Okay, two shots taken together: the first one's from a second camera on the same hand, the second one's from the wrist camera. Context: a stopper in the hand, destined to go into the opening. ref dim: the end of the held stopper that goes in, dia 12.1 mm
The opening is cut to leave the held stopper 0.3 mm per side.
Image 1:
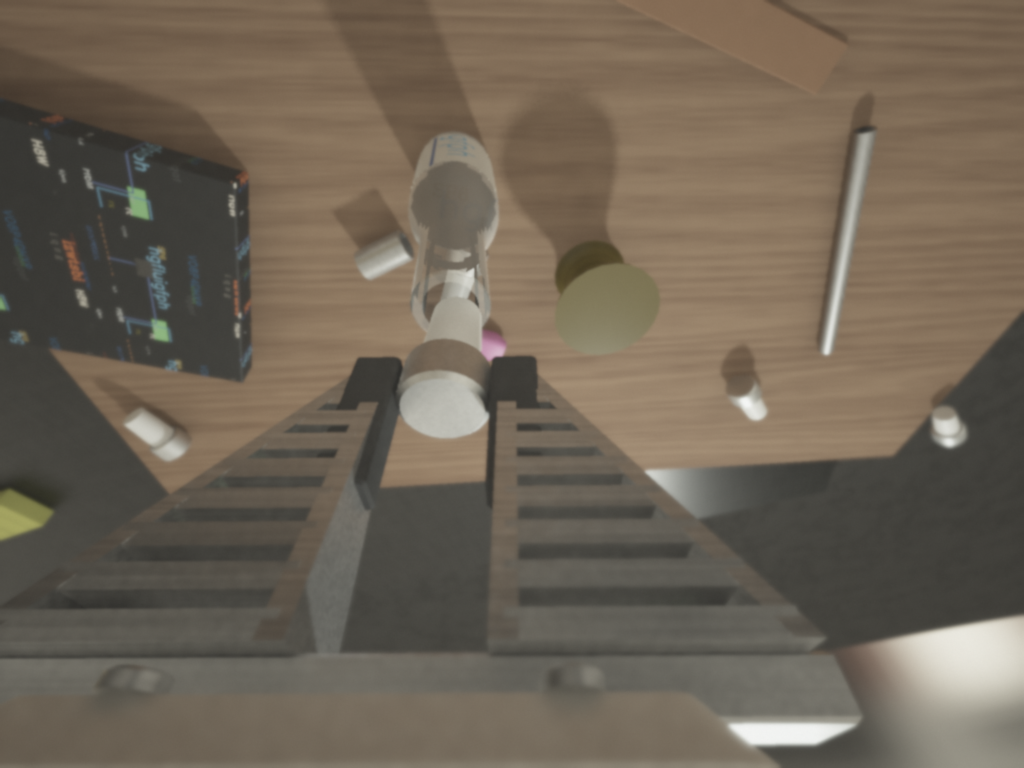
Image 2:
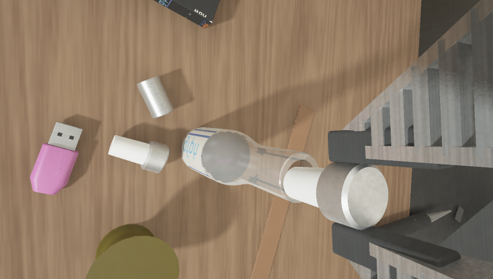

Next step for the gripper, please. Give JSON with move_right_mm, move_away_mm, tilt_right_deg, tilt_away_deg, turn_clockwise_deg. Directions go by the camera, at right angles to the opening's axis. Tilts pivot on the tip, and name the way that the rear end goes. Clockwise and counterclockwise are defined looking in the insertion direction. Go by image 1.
{"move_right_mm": -1.6, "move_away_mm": -2.1, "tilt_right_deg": 5, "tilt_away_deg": -1, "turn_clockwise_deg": 0}

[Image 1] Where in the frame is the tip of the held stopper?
(457, 317)

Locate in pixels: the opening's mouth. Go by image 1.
(450, 307)

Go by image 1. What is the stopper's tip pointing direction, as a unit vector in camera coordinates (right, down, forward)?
[0.00, -0.67, 0.74]

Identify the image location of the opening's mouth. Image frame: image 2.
(300, 177)

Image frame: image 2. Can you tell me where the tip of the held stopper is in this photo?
(296, 182)

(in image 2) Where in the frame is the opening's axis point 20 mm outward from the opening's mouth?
(346, 191)

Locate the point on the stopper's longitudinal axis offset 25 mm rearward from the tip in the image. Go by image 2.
(355, 194)

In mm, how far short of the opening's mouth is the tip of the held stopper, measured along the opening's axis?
0.6 mm

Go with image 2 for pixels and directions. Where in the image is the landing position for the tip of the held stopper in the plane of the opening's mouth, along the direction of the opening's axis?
(295, 182)

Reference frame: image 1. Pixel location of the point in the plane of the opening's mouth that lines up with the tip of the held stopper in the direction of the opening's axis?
(457, 316)

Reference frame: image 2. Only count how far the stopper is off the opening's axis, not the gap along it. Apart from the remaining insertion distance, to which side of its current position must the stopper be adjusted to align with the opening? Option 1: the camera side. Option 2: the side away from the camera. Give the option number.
2

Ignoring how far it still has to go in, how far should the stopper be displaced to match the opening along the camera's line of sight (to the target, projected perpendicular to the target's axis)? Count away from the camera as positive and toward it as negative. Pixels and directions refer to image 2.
+1.7 mm
